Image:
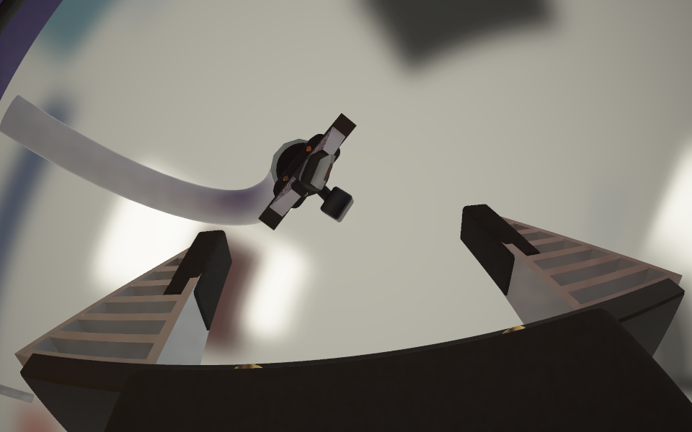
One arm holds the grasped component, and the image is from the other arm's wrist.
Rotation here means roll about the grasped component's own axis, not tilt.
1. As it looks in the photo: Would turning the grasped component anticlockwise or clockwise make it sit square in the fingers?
clockwise

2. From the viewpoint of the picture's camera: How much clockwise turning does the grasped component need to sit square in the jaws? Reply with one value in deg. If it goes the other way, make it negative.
+16

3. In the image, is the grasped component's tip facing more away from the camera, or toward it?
toward
